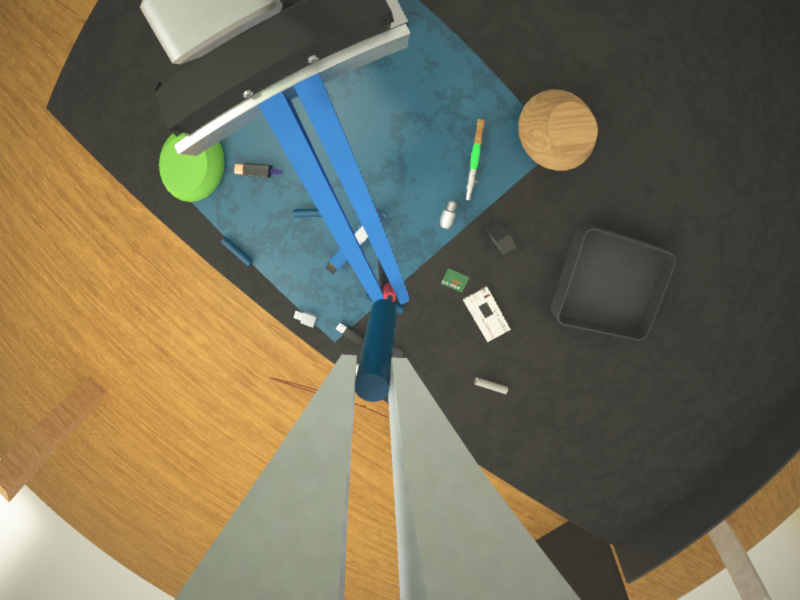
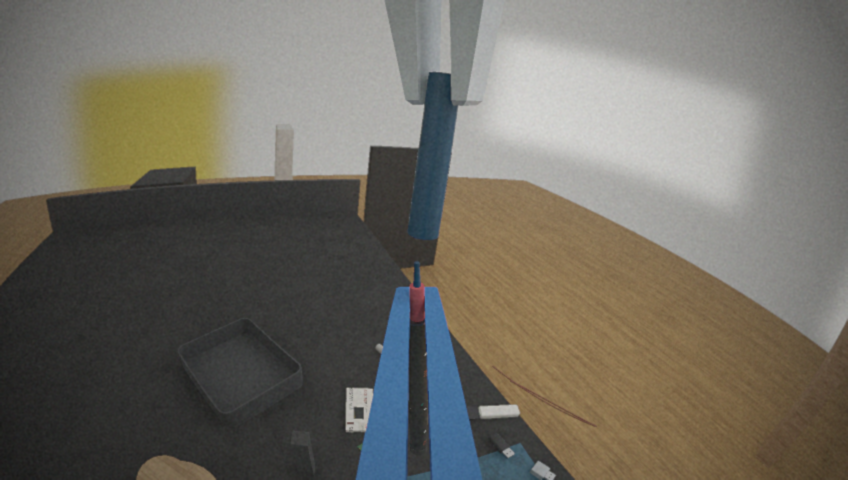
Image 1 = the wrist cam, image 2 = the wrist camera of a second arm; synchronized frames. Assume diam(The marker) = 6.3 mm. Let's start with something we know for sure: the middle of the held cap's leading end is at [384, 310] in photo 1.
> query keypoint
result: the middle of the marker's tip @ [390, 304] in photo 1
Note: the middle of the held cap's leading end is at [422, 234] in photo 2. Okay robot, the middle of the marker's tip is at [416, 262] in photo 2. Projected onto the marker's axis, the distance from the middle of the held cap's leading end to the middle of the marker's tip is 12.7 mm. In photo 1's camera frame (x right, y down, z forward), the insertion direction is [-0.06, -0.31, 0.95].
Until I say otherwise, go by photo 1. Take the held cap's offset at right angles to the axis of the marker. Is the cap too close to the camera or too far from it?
Too close

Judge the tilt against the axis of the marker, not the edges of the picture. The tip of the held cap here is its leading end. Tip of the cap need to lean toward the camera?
No

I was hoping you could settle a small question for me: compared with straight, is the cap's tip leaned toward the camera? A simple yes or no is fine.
Yes

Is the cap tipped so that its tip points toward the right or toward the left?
Its tip points toward the right.

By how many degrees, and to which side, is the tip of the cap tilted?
6° to the right
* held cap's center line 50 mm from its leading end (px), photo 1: [373, 378]
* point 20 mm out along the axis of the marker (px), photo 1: [392, 319]
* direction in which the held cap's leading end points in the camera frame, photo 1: [0.04, -0.42, 0.91]
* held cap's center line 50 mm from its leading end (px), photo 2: [443, 90]
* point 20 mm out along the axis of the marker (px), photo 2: [416, 212]
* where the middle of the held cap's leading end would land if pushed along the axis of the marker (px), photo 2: [422, 266]
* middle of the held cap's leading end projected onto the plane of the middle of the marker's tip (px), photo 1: [383, 300]

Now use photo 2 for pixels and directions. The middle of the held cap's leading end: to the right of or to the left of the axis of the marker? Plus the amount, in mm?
right, 2.3 mm

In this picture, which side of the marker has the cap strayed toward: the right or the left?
It has strayed toward the right.
